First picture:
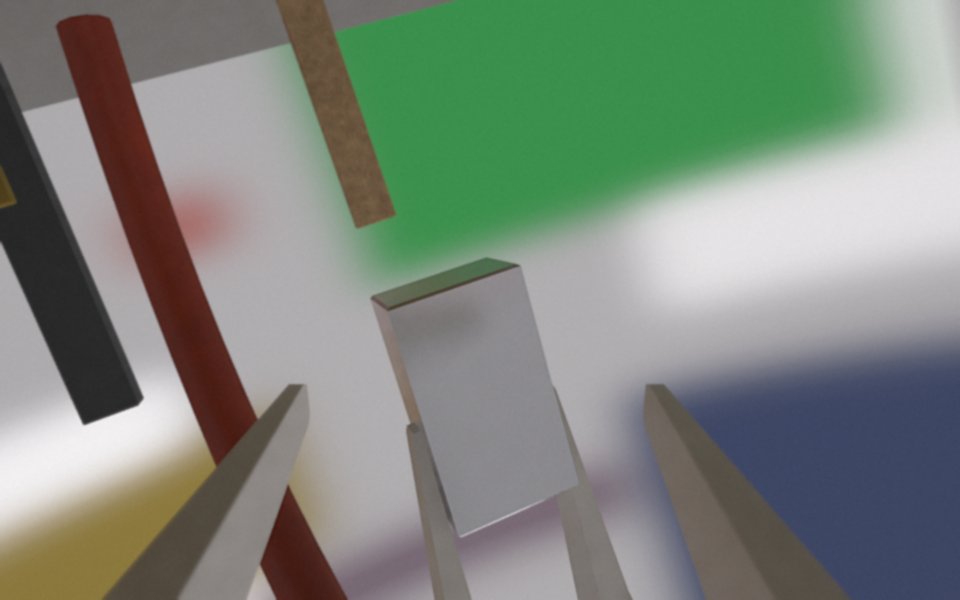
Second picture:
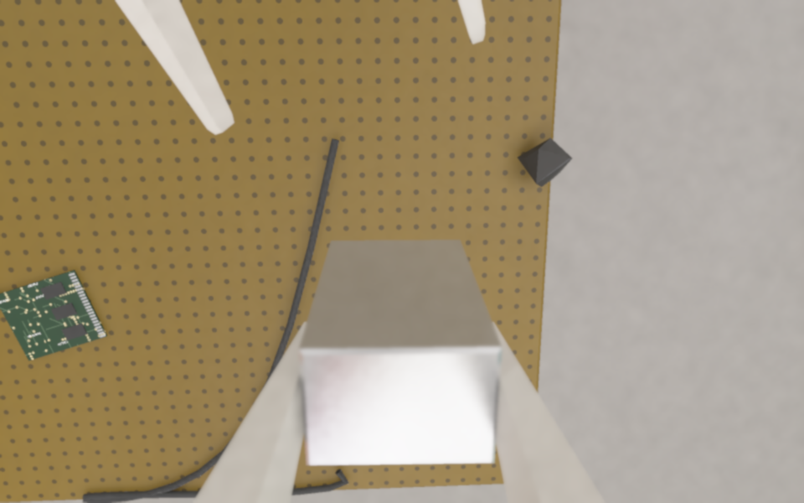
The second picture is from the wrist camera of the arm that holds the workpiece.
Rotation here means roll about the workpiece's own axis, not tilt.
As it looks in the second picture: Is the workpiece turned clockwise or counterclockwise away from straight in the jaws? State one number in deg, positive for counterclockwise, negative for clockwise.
0

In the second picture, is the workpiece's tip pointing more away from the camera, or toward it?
away

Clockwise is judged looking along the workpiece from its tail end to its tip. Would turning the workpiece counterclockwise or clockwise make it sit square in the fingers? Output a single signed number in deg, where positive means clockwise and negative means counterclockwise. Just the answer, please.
0
